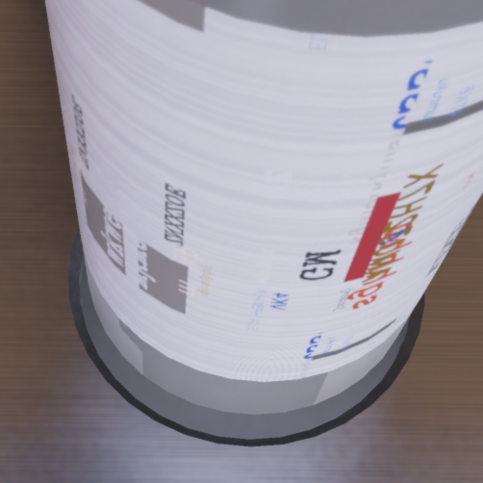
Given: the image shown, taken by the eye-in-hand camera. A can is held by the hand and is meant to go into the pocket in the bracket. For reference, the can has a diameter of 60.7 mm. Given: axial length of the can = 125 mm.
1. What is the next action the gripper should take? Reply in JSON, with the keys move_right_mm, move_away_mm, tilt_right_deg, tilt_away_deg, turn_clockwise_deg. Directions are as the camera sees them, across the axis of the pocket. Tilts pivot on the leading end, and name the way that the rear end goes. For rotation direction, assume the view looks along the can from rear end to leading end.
{"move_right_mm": -0.1, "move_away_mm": 0.2, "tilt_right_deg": 0, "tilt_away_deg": 0, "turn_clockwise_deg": 0}
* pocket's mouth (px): [246, 275]
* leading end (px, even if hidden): [248, 264]
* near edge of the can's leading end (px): [220, 403]
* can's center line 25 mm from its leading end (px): [261, 194]
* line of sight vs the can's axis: 27.6°
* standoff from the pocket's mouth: 5 mm
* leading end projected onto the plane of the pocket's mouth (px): [246, 276]
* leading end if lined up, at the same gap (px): [248, 263]
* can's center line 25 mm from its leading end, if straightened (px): [262, 194]
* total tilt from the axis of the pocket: 0.3°
